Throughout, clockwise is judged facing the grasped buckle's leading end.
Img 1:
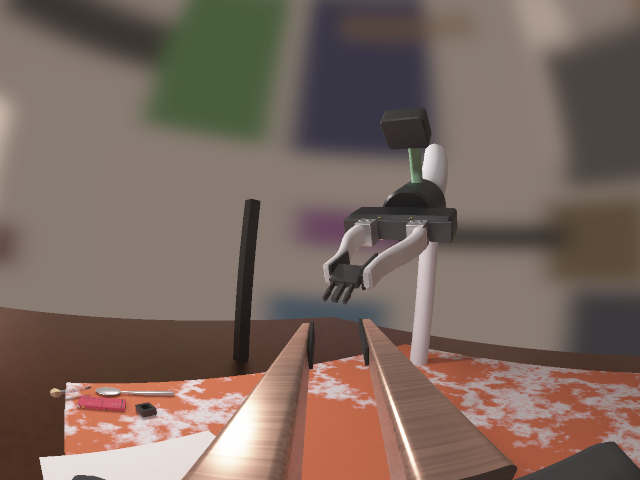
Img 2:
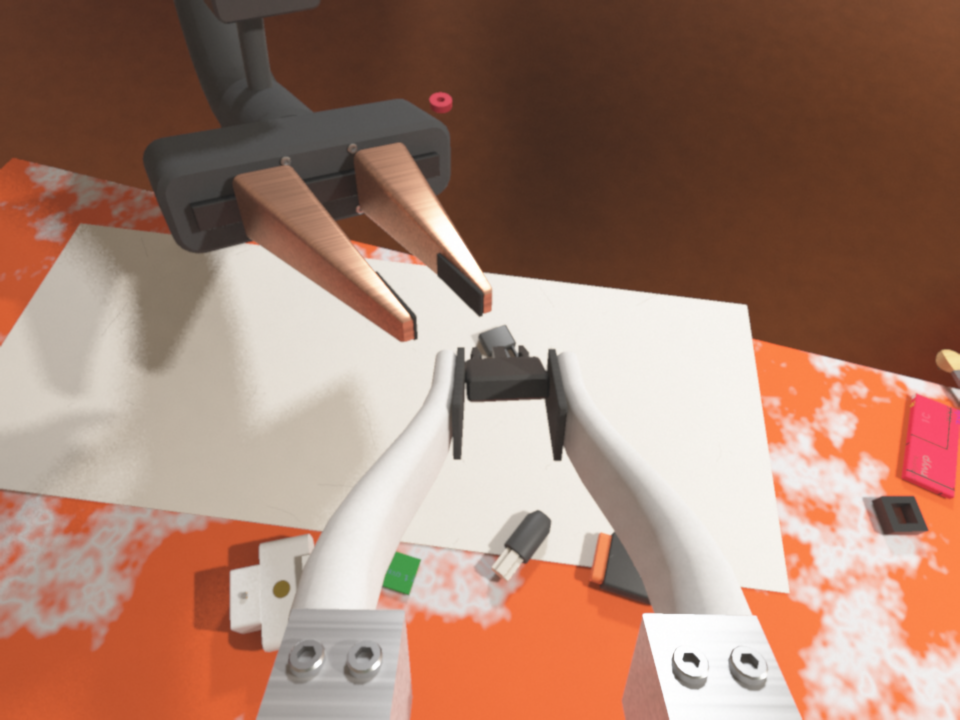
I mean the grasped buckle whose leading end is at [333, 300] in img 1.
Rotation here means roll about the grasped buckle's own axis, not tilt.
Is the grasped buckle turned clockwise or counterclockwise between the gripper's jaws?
clockwise
